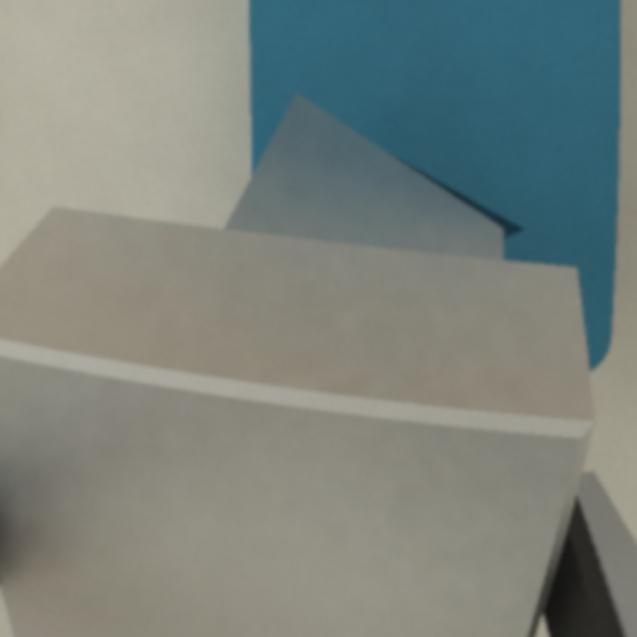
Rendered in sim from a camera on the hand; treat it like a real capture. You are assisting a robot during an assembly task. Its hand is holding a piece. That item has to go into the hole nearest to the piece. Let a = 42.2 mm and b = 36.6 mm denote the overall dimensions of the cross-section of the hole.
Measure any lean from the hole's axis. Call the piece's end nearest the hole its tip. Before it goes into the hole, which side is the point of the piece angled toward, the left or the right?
It's angled toward the right.

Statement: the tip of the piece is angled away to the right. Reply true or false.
true

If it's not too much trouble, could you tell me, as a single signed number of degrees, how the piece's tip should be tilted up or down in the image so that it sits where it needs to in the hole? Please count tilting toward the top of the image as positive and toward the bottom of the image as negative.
-16°

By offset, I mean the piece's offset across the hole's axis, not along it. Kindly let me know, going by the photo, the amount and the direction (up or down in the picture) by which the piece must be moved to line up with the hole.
Down, 6.3 mm

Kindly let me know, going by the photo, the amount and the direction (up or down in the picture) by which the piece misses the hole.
Up, 6.3 mm

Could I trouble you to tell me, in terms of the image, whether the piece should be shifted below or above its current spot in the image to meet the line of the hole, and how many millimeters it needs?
Below, 6.3 mm

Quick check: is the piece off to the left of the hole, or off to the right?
It's off to the left.

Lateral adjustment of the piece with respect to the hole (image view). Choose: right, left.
Right

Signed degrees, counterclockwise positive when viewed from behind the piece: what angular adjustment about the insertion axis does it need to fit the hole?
+5
